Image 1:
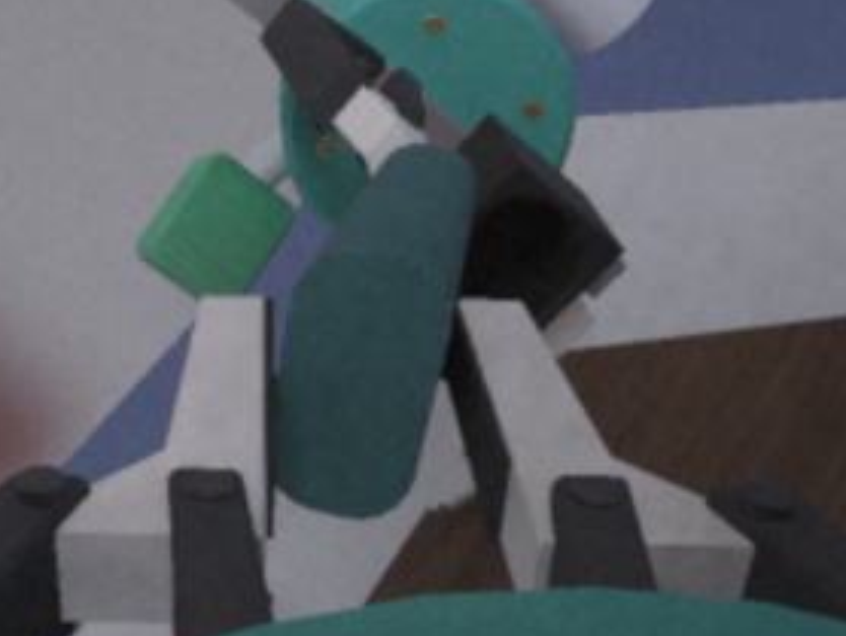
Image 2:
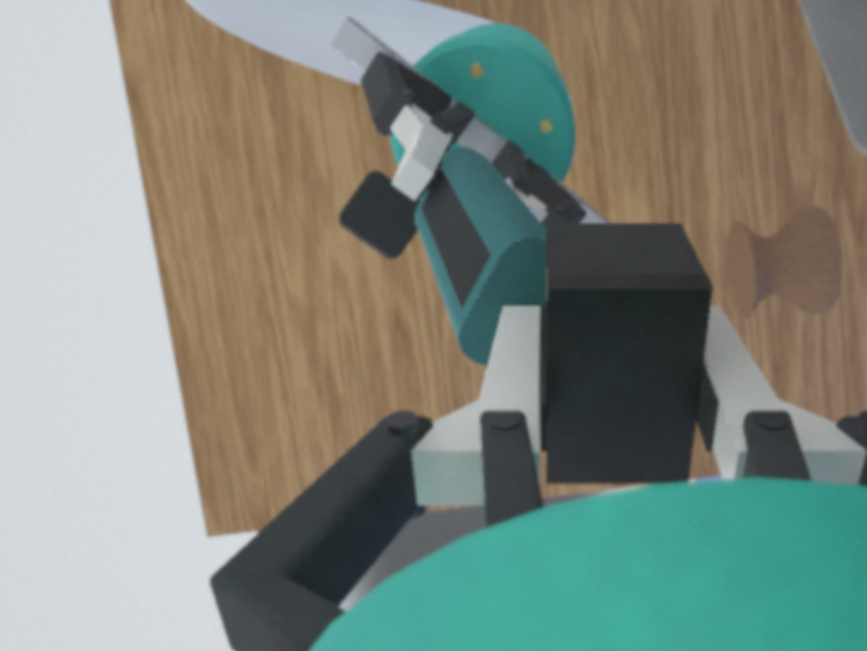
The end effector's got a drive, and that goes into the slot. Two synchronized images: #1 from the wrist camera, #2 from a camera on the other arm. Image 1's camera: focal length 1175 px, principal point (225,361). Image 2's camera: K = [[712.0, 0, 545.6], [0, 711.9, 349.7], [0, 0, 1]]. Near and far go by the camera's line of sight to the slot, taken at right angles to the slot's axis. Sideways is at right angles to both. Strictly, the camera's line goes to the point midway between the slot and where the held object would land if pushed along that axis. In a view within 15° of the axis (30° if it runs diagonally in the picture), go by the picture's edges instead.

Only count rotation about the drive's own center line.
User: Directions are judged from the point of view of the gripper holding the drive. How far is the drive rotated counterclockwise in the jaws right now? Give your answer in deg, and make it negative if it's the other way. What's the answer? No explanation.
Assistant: -8.8
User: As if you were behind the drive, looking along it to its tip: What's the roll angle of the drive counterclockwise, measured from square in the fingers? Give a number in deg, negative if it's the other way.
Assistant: -8.8
